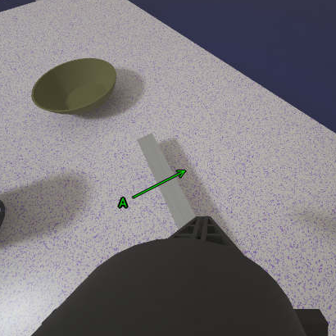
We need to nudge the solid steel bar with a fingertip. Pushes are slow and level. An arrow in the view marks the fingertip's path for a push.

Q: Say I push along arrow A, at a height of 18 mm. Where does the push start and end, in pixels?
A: From [133, 197] to [184, 170]

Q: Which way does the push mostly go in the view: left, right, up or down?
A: right

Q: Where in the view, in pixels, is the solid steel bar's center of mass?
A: [173, 194]

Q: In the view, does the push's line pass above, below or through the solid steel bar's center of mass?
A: Above it

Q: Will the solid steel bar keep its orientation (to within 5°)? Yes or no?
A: No
